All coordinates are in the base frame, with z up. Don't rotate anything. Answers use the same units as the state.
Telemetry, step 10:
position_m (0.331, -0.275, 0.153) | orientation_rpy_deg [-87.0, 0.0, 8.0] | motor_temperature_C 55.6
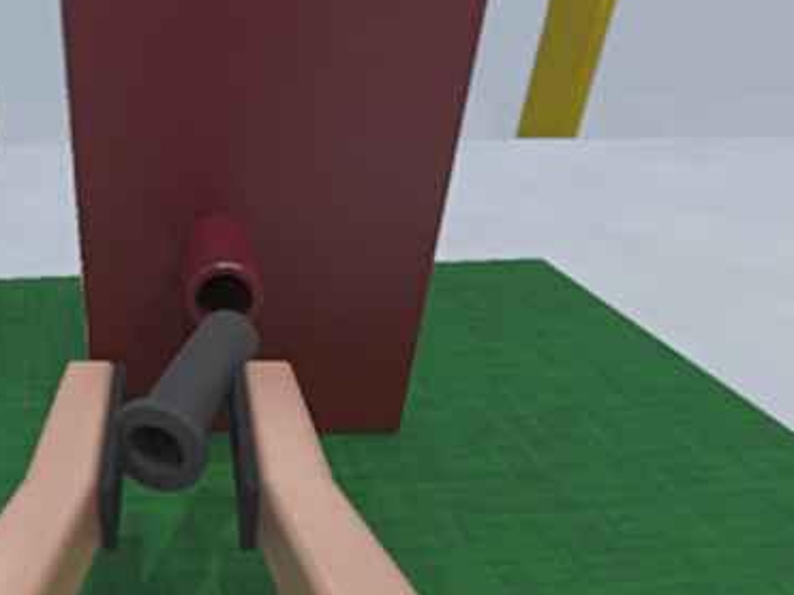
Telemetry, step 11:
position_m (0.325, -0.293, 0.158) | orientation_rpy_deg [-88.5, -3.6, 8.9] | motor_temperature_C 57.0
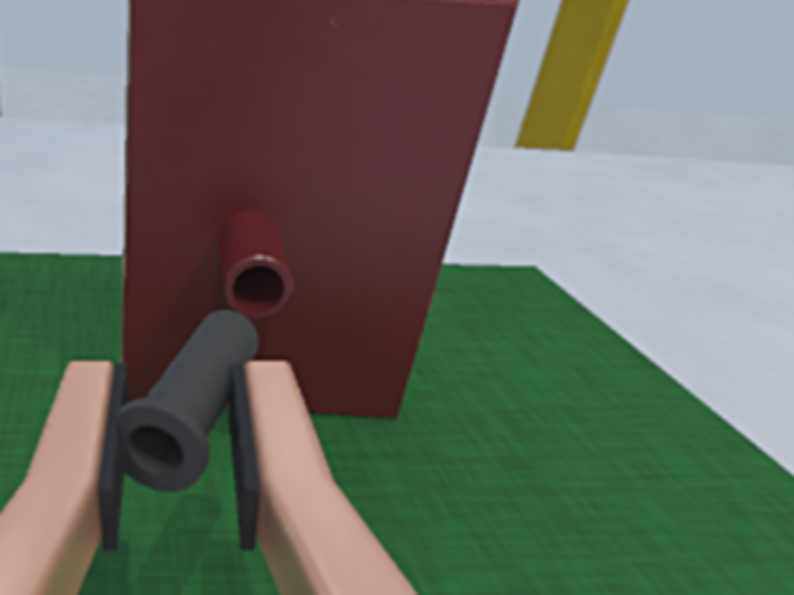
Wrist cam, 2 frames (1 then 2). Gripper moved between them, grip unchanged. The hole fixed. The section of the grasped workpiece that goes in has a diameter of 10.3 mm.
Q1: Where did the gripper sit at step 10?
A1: (0.331, -0.275, 0.153)
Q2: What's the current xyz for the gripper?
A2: (0.325, -0.293, 0.158)
